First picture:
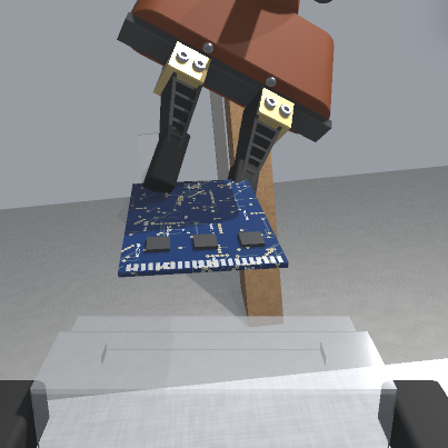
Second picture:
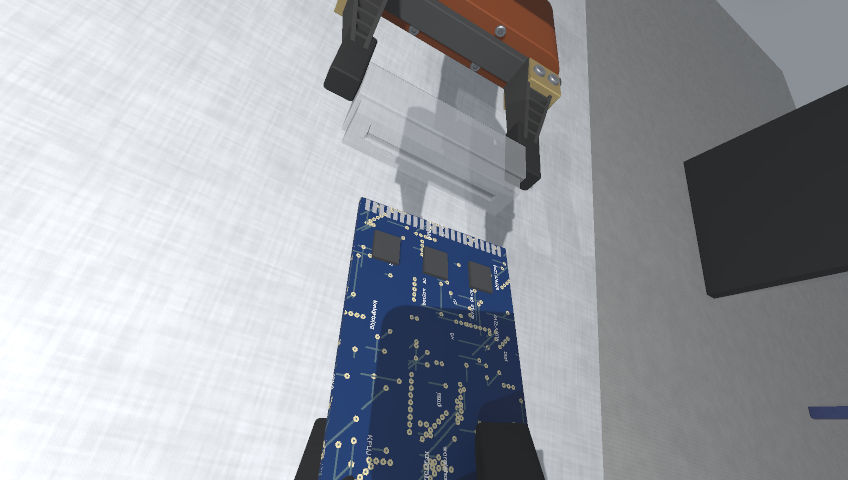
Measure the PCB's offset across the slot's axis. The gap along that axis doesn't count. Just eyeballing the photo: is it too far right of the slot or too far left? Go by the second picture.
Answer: It's too far right.
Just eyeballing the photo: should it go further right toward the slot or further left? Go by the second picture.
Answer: It should go further left.
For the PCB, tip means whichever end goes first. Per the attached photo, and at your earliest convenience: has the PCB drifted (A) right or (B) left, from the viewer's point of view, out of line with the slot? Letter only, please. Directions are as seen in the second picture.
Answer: A
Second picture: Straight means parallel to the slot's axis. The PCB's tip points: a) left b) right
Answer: a
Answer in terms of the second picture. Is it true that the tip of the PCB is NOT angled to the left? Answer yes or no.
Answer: no
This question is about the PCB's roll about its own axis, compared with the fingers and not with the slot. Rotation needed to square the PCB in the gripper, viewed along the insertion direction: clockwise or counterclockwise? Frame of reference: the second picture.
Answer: Counterclockwise
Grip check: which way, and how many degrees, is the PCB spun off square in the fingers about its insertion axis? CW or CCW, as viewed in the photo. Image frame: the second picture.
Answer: CW 28°
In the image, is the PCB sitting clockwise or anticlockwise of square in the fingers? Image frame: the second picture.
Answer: clockwise
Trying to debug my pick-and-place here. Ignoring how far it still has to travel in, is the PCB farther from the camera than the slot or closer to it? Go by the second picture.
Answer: Closer
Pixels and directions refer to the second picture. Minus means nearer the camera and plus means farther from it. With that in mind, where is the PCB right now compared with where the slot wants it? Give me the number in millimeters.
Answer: -3.1 mm
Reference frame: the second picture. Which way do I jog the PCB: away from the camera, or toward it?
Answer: away
